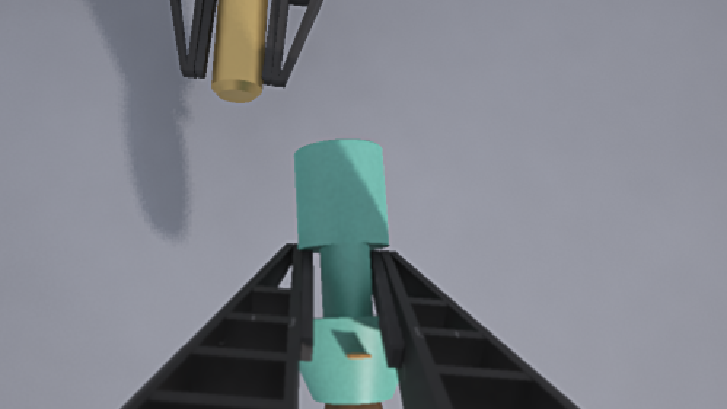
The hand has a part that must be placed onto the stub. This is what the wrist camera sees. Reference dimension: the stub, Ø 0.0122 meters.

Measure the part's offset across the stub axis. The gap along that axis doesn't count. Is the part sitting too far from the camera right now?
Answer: No
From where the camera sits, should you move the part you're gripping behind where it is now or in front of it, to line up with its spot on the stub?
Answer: Behind
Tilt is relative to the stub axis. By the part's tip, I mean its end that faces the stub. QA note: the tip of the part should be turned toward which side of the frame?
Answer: Right
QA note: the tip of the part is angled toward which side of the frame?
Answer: Left
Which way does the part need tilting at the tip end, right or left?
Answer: Right
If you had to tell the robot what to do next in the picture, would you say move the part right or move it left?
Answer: I'd say move it left.
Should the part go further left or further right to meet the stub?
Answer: left
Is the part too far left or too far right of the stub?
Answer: right
